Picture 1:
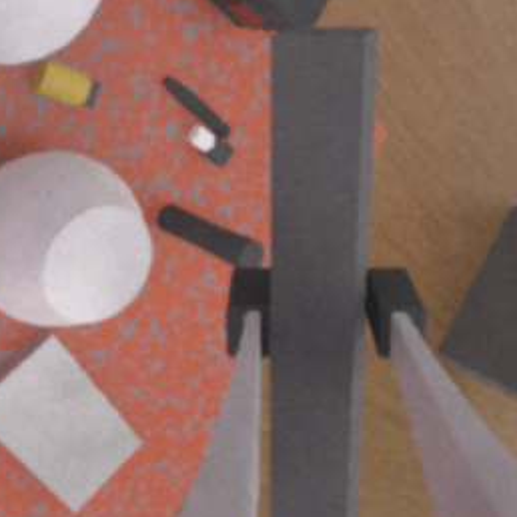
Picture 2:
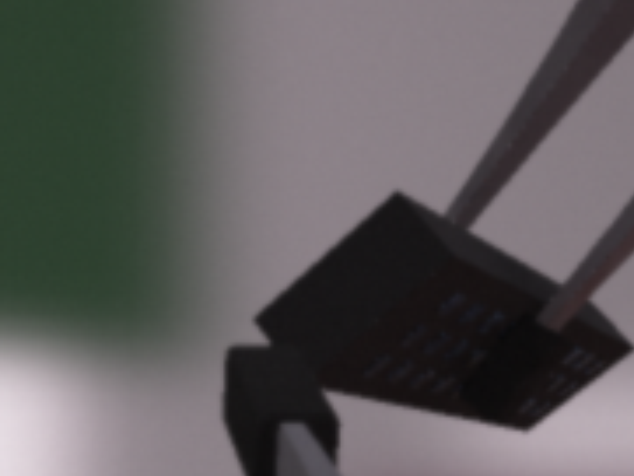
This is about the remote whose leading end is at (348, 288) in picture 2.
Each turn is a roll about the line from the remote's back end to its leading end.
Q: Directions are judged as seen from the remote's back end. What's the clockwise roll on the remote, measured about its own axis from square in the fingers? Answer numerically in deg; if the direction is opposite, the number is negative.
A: -12

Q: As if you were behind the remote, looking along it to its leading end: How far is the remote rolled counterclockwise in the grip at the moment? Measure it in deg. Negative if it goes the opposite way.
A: +12
